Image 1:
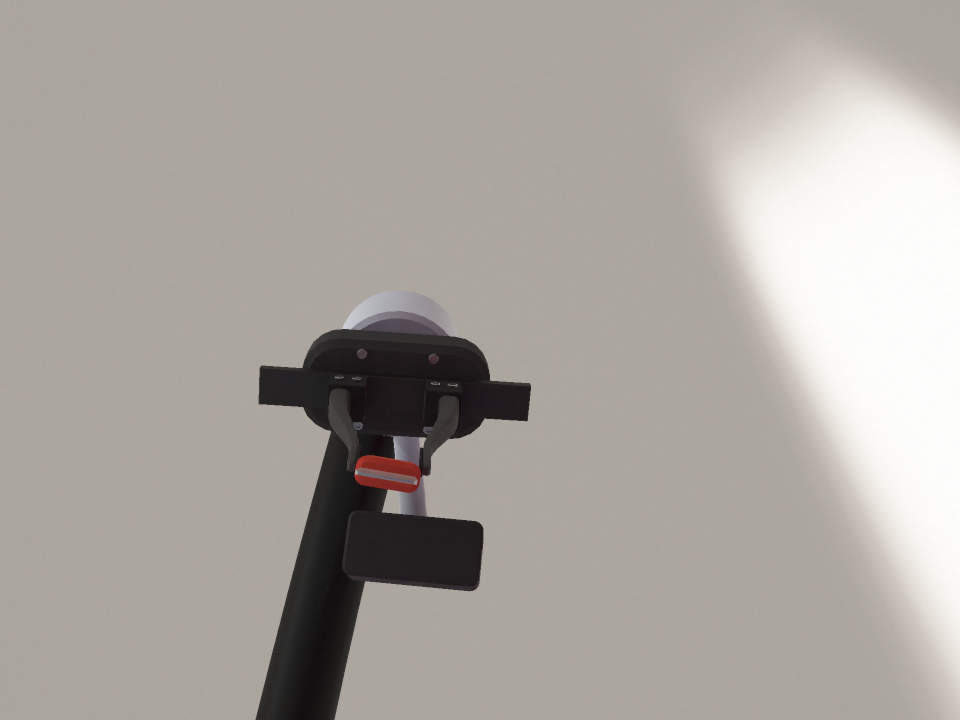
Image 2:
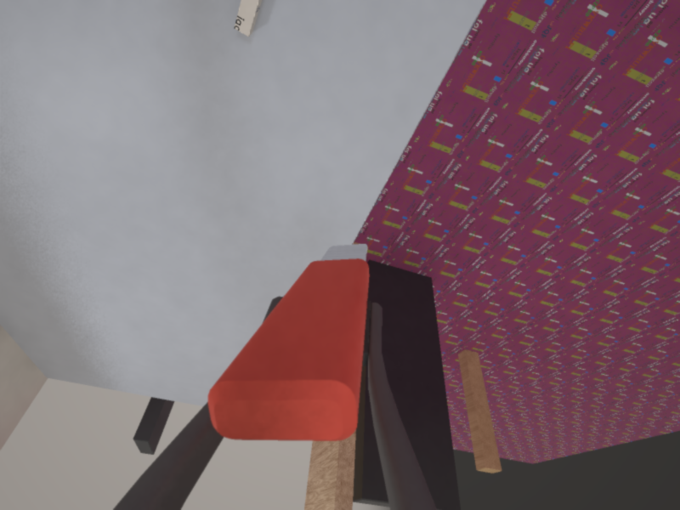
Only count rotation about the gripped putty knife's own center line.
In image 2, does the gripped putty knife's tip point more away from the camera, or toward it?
away
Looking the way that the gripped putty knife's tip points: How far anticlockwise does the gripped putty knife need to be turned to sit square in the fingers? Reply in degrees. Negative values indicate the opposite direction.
-6
